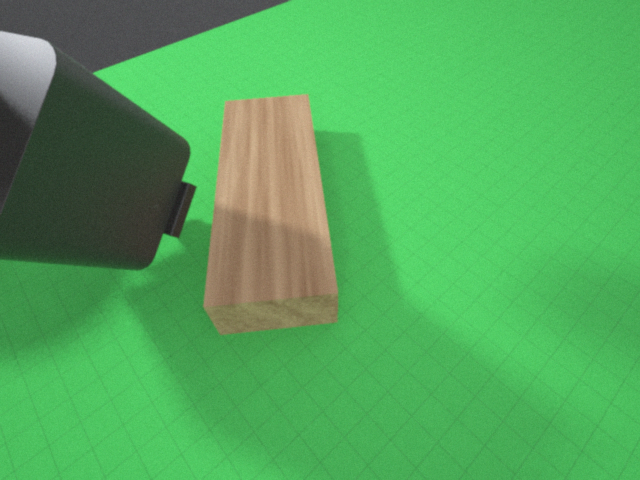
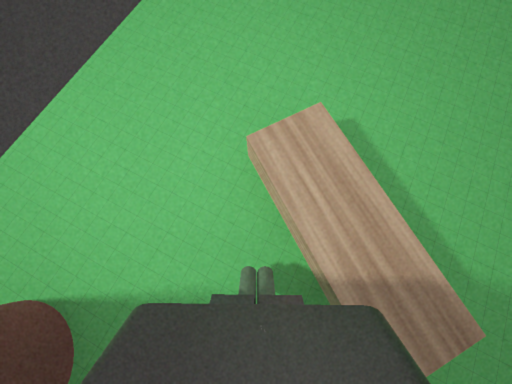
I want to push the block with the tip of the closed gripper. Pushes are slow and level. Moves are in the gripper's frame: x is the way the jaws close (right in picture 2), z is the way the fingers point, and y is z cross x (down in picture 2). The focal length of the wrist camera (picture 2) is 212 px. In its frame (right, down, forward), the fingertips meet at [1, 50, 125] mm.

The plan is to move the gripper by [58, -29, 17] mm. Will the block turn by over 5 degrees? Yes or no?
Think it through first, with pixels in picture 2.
The push goes from [256, 276] to [349, 220].
In picture 2, it goes mostly right.
The center of mass is at [341, 226].
The push's line passes through the center of mass.
Pushing right, through the center of mass, slides it with almost no turn.
Answer: No
